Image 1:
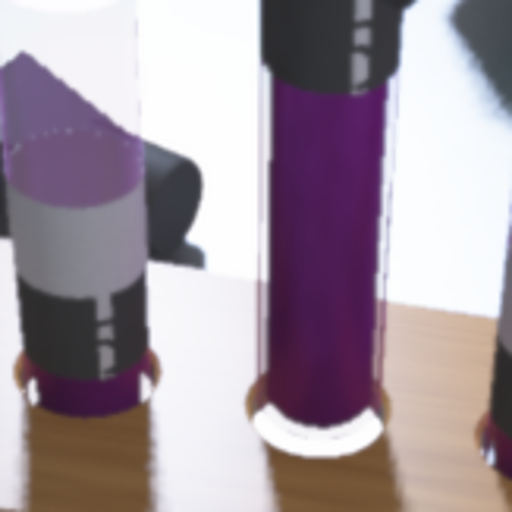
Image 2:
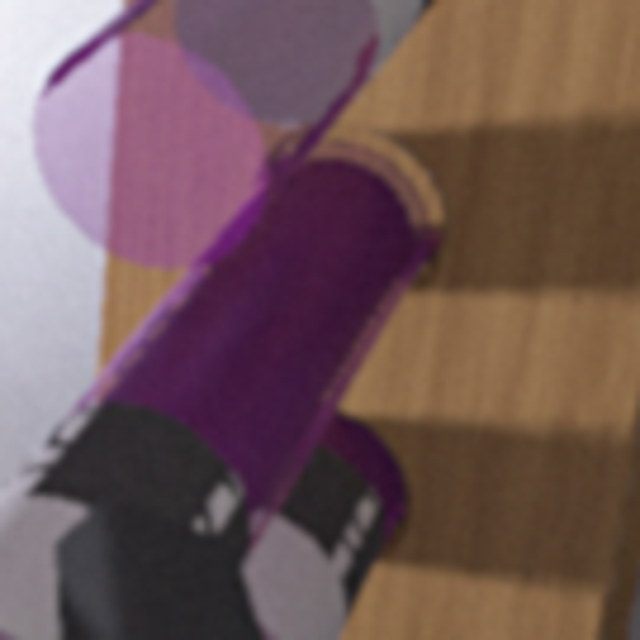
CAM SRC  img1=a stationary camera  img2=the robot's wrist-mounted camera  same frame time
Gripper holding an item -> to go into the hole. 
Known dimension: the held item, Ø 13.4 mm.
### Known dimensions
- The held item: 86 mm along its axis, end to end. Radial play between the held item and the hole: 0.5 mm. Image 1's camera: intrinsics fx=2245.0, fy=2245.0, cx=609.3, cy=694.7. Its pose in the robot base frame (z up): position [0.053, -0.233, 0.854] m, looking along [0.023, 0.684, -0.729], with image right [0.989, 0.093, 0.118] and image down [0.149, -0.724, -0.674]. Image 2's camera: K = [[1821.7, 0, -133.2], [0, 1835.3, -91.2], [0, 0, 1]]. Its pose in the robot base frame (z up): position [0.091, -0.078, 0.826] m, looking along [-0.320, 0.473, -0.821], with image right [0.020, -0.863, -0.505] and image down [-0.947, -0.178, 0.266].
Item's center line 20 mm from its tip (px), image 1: (323,252)
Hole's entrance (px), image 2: (348,215)
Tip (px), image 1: (318,404)
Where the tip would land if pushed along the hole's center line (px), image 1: (318,405)
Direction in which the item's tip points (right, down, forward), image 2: [0.50, -0.27, 0.82]
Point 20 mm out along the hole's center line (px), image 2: (267,331)
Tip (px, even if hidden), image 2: (347,215)
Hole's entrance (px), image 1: (318,405)
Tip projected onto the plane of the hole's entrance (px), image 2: (347,214)
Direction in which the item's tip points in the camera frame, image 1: [-0.12, 0.67, 0.73]

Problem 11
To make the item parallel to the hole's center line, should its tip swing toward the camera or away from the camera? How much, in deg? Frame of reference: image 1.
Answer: 0 deg
